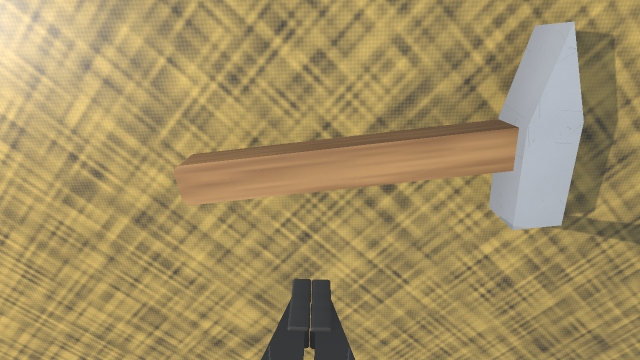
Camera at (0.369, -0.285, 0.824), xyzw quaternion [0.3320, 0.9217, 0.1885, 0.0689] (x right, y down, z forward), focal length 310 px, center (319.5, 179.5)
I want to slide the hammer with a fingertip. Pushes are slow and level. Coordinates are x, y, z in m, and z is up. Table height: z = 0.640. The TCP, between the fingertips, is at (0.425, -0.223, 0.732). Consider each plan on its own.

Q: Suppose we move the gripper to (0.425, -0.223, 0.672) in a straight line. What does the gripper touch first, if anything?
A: Nothing

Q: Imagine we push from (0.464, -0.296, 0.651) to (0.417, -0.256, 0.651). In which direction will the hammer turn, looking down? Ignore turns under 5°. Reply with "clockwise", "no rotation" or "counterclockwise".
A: no rotation

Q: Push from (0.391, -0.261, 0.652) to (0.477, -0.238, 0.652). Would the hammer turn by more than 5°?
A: Yes.

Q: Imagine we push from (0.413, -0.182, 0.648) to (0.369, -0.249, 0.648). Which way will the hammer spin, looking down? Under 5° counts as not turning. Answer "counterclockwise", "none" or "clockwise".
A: clockwise

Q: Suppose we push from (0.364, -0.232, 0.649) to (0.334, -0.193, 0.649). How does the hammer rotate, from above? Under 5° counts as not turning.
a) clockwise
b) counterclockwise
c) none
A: b

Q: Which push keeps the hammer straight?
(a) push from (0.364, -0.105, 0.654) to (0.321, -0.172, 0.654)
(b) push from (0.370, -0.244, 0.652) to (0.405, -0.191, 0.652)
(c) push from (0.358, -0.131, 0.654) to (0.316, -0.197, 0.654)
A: (a)
